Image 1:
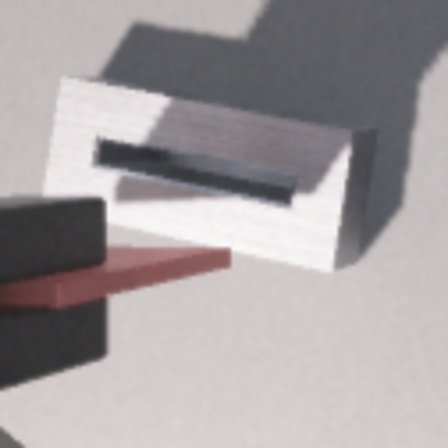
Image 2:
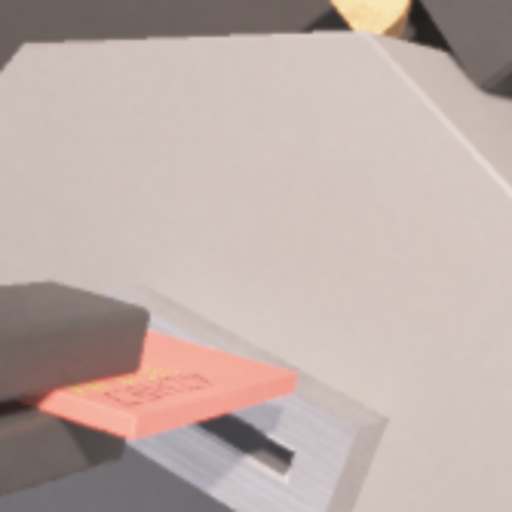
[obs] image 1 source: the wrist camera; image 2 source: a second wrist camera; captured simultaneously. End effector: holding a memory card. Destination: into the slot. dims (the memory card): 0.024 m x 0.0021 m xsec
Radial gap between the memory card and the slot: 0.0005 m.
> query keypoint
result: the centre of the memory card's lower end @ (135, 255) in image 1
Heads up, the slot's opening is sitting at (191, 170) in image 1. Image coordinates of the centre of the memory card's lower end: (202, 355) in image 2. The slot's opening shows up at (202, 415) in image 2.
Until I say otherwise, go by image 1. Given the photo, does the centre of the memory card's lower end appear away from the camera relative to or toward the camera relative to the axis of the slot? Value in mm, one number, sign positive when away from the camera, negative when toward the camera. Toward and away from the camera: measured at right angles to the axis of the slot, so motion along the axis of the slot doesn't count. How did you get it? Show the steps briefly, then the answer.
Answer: Image 1: leading end at (135, 255), slot at (191, 170)
Image 2: leading end at (202, 355), slot at (202, 415)
Let g be the gap along the axis, d the offset away from image 1's camera, and s the offset downward in image 1
s ≈ 8.2 mm
In image 1 it looks 7.0 mm out along the axis: 0.46 g + 0.89 d - 0.05 s = 7.0
In image 2 it looks -1.2 mm out along the axis: 0.54 g - 0.8 d - 0.26 s = -1.2
Solving: g = 8.0 mm, d = 4.2 mm
Final answer: 4.2

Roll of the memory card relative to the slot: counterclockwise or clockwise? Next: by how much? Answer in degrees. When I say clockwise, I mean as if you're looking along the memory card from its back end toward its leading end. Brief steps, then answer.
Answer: Across its leading end, its midline runs from (135, 246) to (135, 265)
Matched to the slot, that would run from (136, 246) to (133, 265)
So it's rolled about 11° counterclockwise
Final answer: 11° counterclockwise
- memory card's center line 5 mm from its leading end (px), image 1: (110, 260)
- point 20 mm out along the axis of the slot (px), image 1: (101, 181)
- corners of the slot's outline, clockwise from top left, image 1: (99, 138), (293, 177), (288, 205), (94, 164)
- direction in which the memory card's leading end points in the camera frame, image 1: [0.35, 0.07, 0.93]
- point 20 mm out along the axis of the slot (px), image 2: (99, 440)
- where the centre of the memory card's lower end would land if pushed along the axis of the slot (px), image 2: (239, 349)
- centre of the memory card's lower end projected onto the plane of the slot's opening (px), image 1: (169, 248)

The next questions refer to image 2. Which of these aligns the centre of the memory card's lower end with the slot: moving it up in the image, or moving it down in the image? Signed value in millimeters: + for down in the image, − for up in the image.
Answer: 6.7

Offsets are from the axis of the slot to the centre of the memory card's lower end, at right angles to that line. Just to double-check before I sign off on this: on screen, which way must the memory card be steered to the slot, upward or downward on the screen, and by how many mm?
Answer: Downward, 6.7 mm

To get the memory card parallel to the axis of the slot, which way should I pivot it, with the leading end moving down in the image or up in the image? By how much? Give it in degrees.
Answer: 1° down
